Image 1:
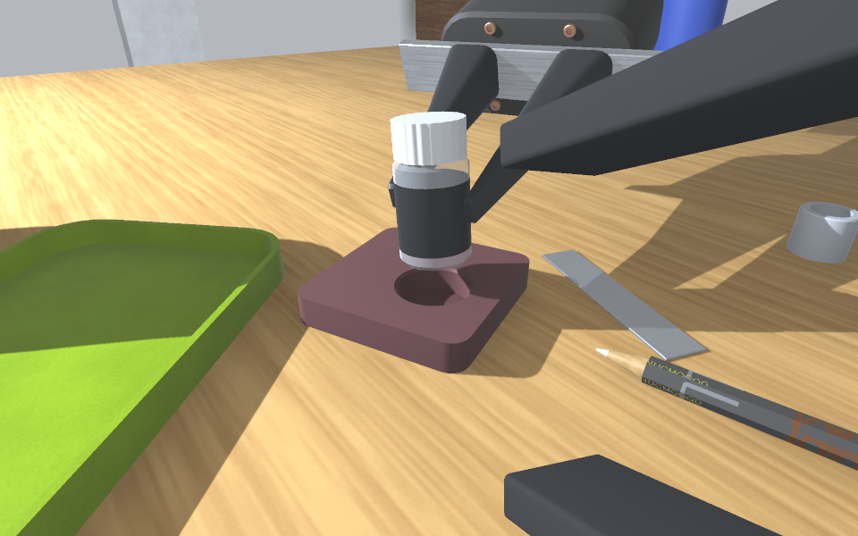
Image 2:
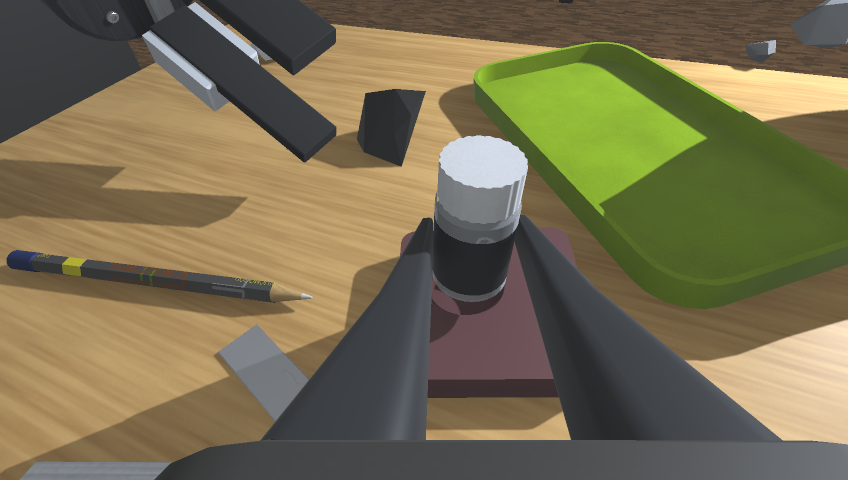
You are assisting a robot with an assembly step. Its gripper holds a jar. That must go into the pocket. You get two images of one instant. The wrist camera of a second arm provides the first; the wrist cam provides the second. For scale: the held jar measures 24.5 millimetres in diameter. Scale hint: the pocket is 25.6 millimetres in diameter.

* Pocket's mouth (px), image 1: (433, 284)
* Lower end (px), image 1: (435, 258)
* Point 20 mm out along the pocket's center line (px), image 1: (433, 231)
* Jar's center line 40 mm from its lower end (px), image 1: (429, 140)
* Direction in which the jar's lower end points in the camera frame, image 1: [0.06, 0.91, 0.42]
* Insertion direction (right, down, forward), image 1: [0.00, 0.88, 0.47]
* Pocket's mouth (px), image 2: (464, 284)
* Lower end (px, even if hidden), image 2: (468, 275)
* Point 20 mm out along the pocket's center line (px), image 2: (465, 243)
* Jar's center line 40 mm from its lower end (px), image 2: (480, 181)
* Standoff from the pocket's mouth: 8 mm
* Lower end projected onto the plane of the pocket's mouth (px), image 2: (468, 291)
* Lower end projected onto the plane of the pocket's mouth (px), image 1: (435, 279)

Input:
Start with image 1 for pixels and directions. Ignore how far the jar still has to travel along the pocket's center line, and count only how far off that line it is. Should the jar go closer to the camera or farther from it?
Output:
Closer

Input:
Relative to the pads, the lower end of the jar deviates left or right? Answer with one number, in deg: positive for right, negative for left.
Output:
4

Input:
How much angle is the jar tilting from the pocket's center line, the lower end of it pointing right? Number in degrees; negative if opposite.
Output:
3

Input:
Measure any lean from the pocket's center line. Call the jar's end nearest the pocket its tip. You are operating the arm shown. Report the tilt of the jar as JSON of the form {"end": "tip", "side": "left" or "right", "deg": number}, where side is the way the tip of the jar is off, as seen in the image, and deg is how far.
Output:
{"end": "tip", "side": "right", "deg": 3}

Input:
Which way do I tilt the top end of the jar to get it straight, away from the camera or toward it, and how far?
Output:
Toward the camera, 4 degrees

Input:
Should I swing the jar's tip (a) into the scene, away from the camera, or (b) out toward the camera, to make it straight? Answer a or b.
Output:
a
